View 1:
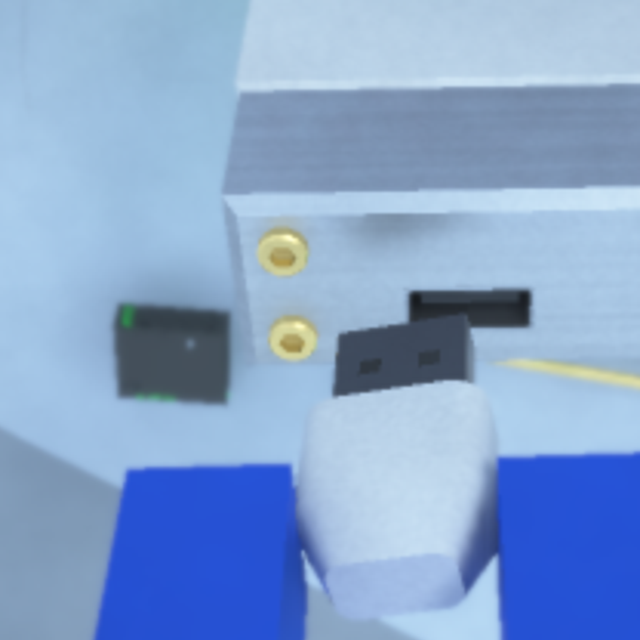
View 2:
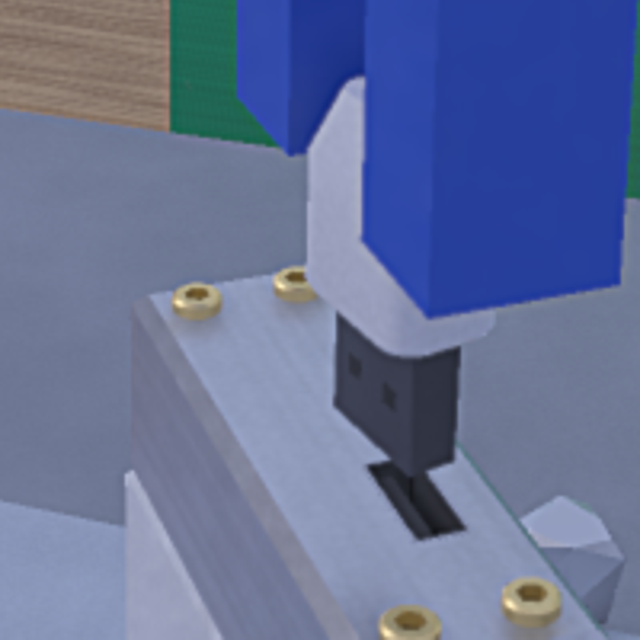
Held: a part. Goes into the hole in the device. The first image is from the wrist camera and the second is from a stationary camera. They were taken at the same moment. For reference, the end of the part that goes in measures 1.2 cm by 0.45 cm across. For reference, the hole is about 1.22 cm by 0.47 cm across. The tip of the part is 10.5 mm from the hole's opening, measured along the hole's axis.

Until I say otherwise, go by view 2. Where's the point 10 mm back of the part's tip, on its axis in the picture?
(397, 327)

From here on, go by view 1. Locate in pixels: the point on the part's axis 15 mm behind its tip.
(401, 453)

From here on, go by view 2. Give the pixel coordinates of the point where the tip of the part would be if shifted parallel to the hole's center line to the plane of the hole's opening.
(389, 546)

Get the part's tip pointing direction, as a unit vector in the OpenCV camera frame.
[-0.05, 0.94, 0.34]

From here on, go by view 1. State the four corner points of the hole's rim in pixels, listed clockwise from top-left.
(407, 291), (531, 288), (531, 326), (408, 328)

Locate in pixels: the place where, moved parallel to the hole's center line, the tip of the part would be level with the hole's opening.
(408, 271)

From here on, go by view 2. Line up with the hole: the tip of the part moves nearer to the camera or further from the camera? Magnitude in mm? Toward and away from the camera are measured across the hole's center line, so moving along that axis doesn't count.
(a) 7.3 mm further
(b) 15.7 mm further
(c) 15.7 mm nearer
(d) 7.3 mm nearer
a

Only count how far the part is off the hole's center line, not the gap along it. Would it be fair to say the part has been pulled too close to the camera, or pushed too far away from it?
pulled

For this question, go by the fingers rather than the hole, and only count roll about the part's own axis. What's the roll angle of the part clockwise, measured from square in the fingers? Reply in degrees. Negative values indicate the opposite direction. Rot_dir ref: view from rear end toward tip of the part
-10

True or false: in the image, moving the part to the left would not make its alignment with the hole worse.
False

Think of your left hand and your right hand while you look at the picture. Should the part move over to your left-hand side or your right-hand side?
It should move over to the right-hand side.

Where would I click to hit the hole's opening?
(415, 497)

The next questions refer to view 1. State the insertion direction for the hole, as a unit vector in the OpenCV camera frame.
[-0.01, -0.68, 0.73]

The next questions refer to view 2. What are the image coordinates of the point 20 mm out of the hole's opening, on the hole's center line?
(423, 289)

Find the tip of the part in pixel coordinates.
(393, 435)

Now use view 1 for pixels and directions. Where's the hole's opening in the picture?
(469, 309)

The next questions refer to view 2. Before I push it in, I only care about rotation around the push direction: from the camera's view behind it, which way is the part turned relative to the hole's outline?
Counterclockwise

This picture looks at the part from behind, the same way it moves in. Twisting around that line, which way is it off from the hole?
Counterclockwise.

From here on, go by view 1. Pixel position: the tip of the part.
(406, 340)
